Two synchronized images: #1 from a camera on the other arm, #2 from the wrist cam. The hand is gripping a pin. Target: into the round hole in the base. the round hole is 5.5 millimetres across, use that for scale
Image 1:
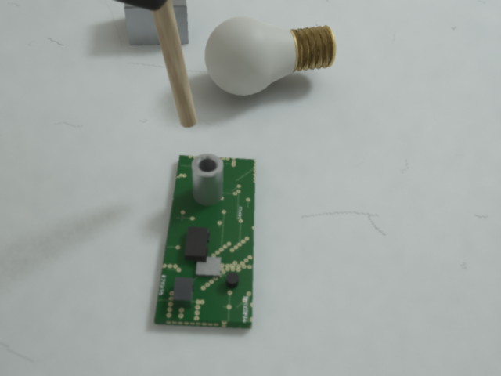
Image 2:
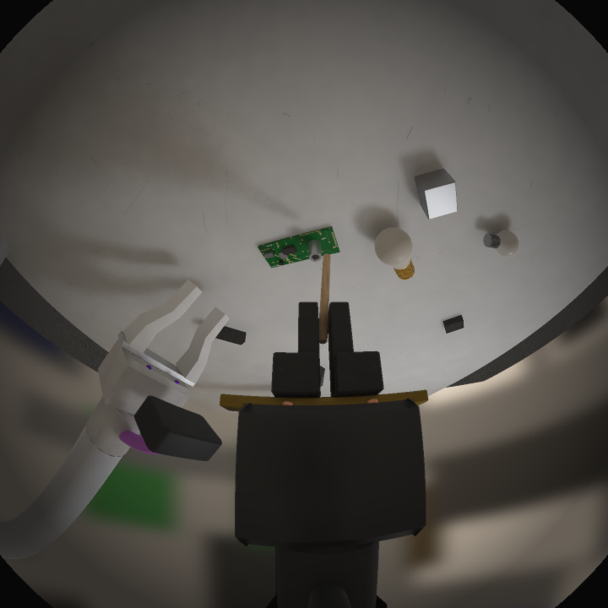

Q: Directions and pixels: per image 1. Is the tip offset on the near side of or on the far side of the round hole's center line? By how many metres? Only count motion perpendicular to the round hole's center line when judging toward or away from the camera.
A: 0.0108 m to the far side
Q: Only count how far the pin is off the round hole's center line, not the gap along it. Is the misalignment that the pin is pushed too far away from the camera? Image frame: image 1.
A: Yes
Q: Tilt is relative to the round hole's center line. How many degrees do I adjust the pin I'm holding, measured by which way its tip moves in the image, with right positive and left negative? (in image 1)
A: -7°
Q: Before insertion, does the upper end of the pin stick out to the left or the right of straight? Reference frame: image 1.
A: left
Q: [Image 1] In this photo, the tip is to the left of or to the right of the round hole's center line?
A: Left
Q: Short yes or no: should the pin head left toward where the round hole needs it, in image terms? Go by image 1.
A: No
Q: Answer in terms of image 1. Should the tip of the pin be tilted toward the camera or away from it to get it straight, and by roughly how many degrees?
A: Toward the camera, 3°
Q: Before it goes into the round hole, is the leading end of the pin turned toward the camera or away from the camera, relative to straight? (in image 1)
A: away
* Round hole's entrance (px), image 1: (207, 164)
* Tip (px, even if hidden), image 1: (188, 122)
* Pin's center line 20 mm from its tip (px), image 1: (177, 72)
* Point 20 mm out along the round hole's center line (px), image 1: (207, 115)
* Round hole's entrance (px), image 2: (315, 257)
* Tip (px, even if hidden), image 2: (326, 256)
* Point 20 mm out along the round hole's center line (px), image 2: (316, 278)
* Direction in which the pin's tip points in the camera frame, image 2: [0.09, -0.78, 0.61]
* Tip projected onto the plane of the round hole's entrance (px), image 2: (326, 248)
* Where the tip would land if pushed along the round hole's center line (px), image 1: (189, 139)
